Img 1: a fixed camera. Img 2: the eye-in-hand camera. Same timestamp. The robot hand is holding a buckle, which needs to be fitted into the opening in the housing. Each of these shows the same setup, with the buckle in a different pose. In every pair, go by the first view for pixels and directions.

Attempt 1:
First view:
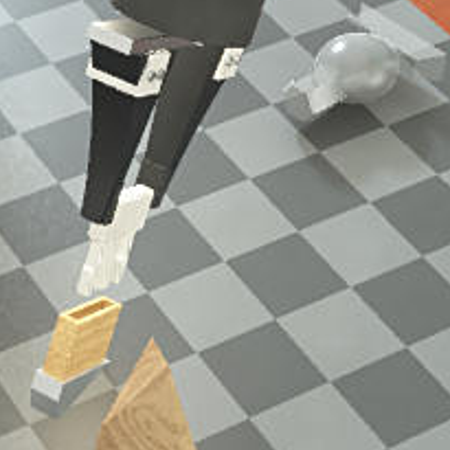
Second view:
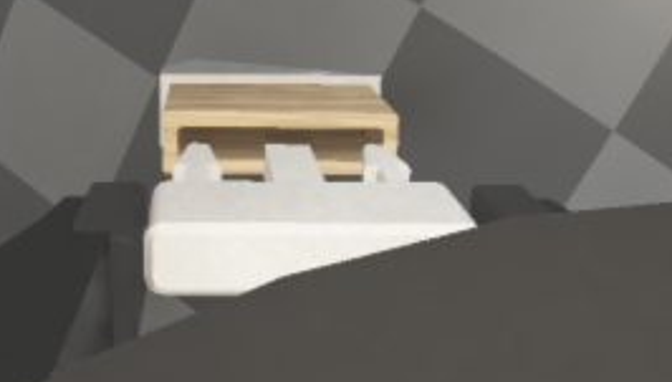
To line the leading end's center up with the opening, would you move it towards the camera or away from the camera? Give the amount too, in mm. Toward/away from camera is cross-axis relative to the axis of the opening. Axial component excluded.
0 mm
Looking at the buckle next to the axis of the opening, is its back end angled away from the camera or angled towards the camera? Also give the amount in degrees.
0 deg
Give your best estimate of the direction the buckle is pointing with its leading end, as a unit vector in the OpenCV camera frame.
[-0.28, 0.91, 0.31]

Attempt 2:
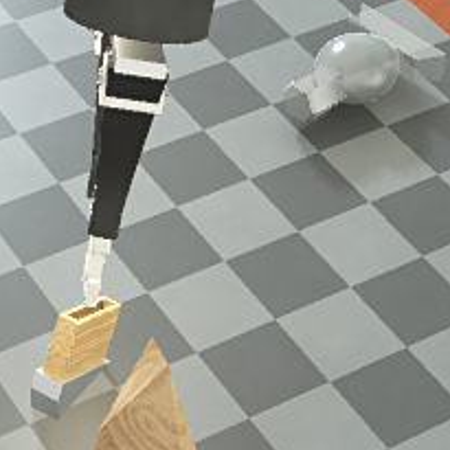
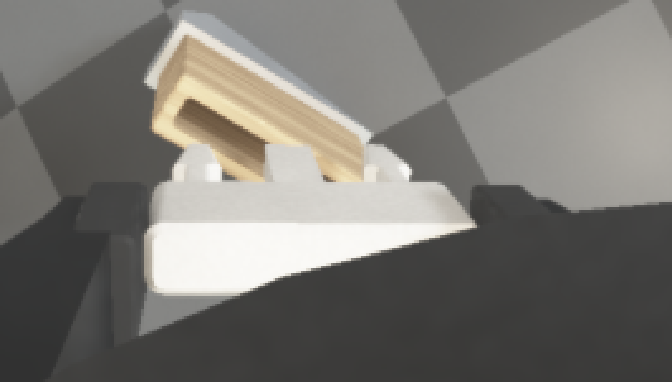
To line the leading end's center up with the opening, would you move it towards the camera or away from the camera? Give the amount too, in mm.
Towards, 1 mm
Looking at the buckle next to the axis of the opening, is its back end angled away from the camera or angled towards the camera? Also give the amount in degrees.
Towards, 1 deg
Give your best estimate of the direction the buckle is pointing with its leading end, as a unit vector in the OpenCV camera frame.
[-0.16, 0.93, 0.33]

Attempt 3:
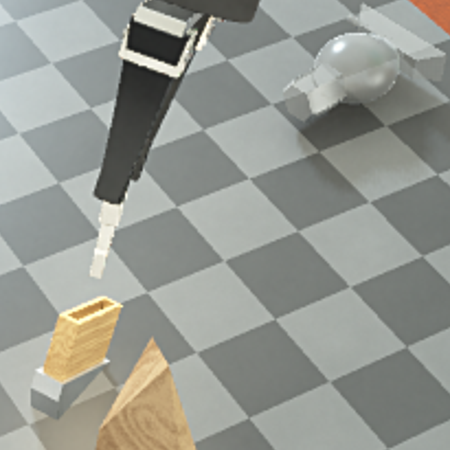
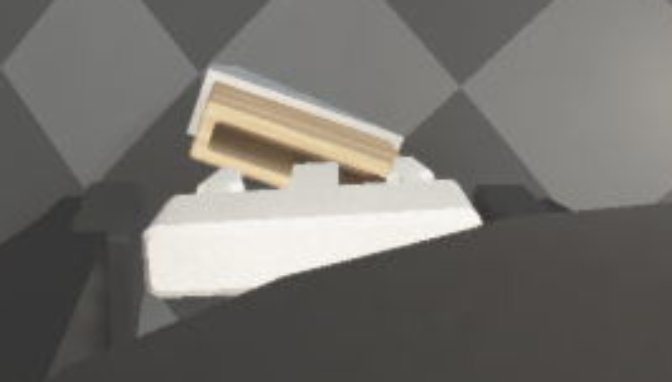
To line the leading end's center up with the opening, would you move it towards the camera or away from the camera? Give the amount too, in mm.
Towards, 1 mm
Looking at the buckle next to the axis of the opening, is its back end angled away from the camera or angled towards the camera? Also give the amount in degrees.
Towards, 4 deg
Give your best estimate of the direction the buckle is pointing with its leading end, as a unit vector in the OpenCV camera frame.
[-0.21, 0.90, 0.38]

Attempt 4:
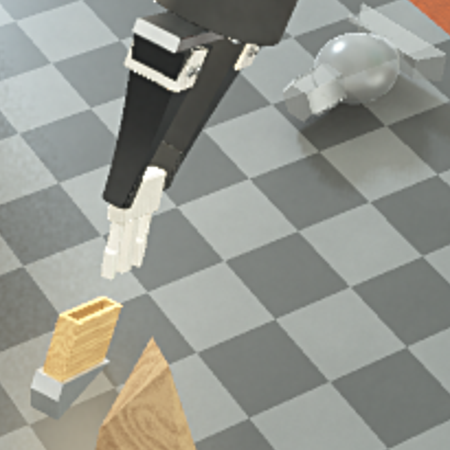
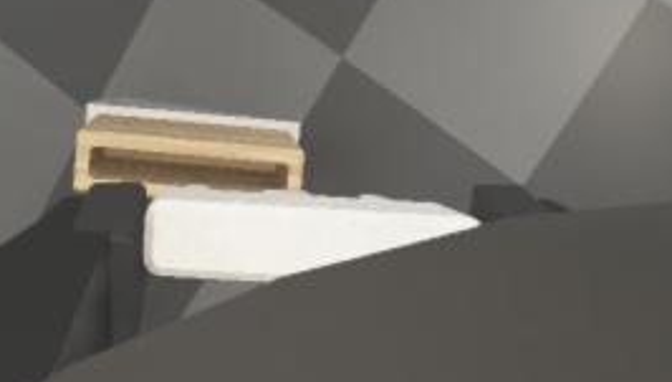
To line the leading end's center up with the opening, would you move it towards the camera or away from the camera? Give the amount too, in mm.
Towards, 13 mm
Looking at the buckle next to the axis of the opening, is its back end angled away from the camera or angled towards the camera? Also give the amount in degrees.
Away, 2 deg
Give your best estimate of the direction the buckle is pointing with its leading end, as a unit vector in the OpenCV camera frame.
[-0.19, 0.94, 0.27]

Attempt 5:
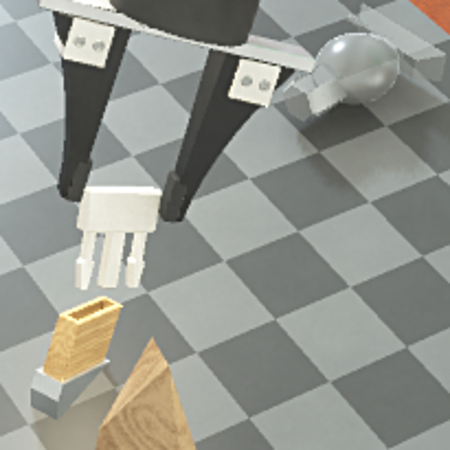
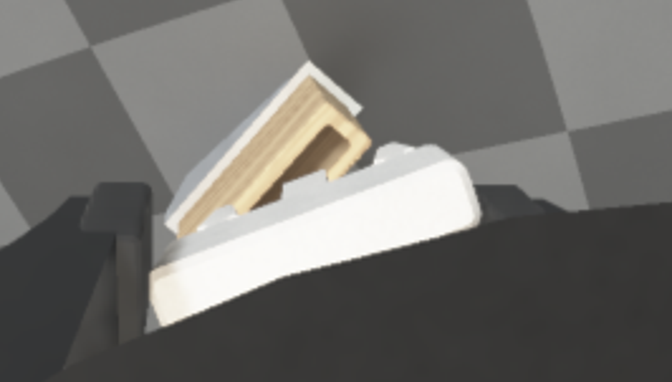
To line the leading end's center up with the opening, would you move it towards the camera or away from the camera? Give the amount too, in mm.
Towards, 7 mm
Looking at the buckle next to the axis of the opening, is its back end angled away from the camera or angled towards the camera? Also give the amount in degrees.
Away, 6 deg
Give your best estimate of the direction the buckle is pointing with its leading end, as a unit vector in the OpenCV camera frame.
[-0.16, 0.97, 0.21]

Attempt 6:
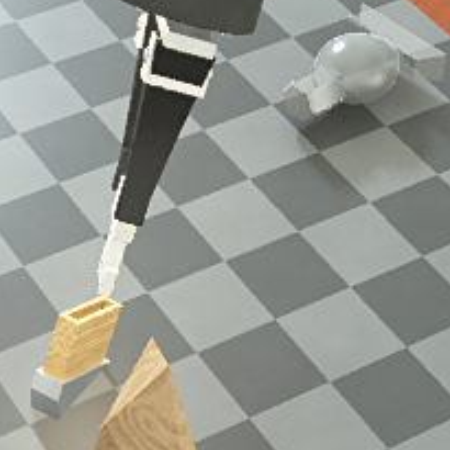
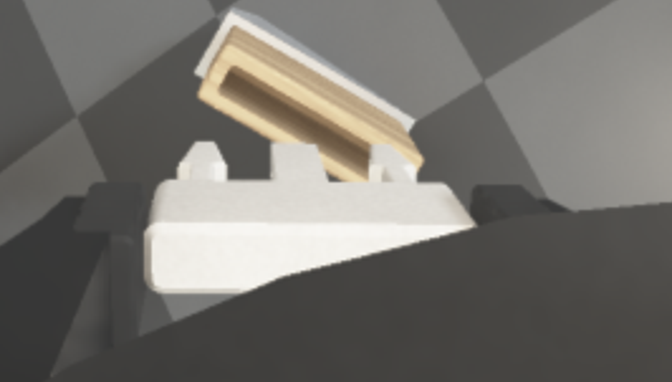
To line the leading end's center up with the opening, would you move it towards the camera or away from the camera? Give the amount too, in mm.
Away, 3 mm
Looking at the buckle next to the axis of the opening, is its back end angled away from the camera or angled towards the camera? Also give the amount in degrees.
Away, 2 deg
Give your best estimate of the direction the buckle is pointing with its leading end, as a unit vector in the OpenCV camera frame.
[-0.27, 0.92, 0.28]
